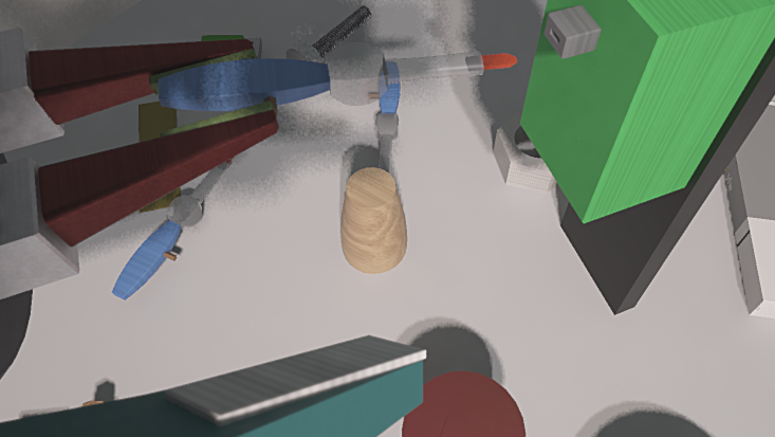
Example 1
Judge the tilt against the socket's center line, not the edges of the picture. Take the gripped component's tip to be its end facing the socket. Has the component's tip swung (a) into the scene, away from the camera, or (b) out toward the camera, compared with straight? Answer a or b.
b

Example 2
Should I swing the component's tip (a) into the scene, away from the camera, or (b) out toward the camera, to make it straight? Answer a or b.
a

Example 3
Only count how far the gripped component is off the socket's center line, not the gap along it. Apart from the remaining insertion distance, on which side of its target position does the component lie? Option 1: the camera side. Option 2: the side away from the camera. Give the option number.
2

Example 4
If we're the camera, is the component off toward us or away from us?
away from us

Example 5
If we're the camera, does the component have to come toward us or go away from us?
toward us

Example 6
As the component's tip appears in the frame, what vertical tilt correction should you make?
Tip tilted up

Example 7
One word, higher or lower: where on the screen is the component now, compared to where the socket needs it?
lower

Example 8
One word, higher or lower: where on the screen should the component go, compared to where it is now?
higher
